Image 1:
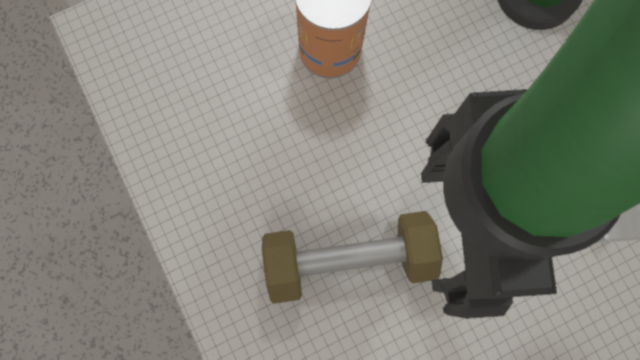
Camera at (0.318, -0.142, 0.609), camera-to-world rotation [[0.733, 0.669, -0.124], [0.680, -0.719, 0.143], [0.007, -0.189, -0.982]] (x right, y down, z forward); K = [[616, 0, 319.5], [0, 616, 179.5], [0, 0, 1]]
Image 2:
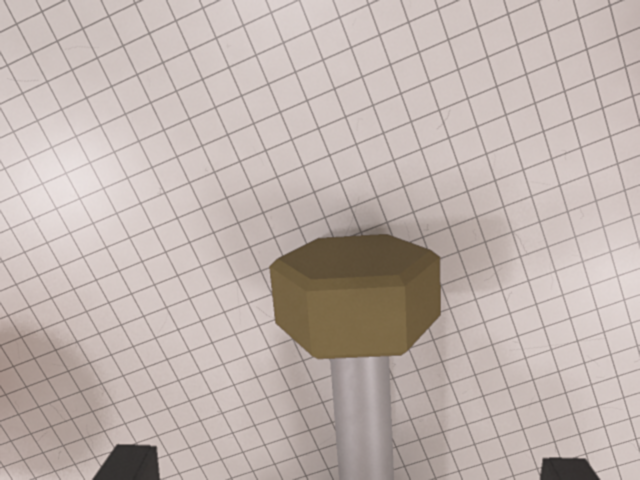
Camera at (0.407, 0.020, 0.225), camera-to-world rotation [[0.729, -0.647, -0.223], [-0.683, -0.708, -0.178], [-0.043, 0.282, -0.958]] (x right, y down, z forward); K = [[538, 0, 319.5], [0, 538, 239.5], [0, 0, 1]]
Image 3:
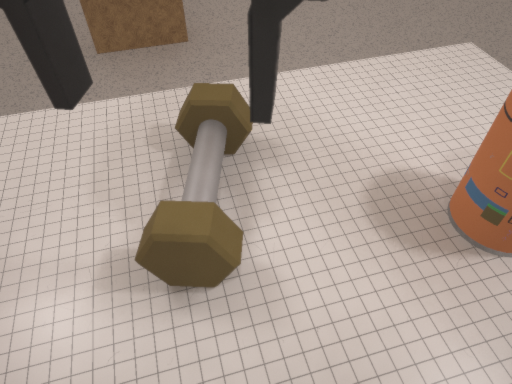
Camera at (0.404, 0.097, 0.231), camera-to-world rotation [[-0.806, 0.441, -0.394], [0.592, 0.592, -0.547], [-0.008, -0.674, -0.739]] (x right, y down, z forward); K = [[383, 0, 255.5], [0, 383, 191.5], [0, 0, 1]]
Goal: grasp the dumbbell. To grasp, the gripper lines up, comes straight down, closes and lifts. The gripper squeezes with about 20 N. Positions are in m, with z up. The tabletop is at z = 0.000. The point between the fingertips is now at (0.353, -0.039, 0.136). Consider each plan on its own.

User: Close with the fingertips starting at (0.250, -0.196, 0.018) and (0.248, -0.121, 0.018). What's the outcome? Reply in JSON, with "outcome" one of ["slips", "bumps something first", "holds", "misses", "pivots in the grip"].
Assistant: {"outcome": "bumps something first"}

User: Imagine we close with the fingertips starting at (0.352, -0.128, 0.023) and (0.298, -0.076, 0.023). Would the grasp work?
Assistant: Yes

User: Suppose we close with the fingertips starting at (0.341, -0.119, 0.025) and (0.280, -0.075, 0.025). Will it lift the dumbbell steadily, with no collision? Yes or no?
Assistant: Yes

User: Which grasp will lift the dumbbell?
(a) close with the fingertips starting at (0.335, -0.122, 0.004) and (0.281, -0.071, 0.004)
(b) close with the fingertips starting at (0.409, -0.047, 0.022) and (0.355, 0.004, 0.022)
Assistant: (a)

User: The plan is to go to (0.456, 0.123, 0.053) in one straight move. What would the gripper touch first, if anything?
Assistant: Nothing
